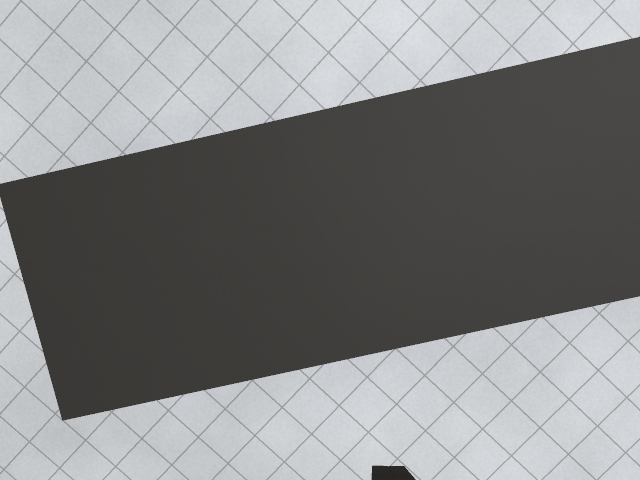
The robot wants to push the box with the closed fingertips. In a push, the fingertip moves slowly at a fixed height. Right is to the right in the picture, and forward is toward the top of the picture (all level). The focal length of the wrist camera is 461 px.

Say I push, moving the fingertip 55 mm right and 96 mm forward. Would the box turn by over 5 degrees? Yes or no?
Yes

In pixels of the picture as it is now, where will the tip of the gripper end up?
(604, 122)

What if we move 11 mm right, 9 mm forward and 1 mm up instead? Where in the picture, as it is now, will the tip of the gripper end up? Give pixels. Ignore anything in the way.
(429, 448)
